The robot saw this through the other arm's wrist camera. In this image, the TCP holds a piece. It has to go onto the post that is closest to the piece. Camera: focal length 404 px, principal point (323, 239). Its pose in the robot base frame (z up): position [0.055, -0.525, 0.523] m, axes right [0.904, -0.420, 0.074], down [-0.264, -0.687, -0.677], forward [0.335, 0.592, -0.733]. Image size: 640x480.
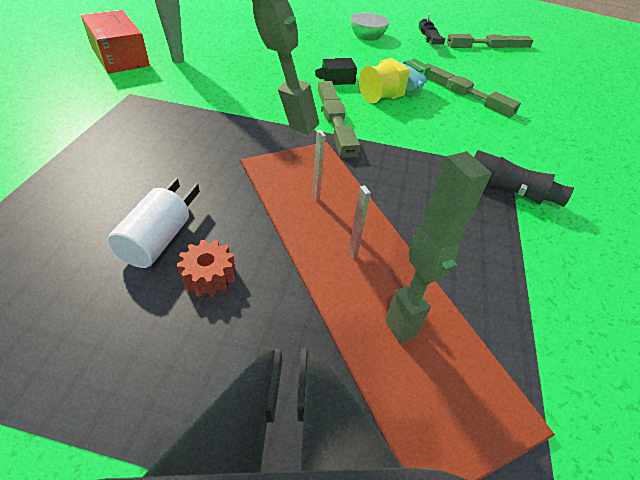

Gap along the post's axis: 2.1 mm
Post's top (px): (321, 132)
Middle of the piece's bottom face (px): (304, 125)
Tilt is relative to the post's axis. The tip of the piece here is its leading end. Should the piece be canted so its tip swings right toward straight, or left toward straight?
Left
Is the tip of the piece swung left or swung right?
It's swung right.
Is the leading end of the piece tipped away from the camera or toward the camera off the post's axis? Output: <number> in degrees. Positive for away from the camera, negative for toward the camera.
10
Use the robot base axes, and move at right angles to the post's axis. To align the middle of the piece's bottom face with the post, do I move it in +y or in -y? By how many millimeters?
-y, 5.3 mm
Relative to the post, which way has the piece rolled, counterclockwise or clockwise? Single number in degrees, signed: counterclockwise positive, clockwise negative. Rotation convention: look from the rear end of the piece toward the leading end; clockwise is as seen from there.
28
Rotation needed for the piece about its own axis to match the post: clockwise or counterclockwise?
Clockwise
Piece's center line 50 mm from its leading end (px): (278, 33)
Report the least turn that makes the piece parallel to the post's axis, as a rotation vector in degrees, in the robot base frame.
[-2, 17, 0]
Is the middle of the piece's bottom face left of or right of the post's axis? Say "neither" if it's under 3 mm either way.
Left
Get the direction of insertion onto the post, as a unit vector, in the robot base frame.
[0.00, 0.00, -1.00]
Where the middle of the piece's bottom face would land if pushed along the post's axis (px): (304, 129)
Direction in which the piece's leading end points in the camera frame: [0.18, 0.54, 0.82]
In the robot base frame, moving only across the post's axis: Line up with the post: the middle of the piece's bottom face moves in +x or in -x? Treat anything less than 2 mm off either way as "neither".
+x
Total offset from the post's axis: 8.9 mm
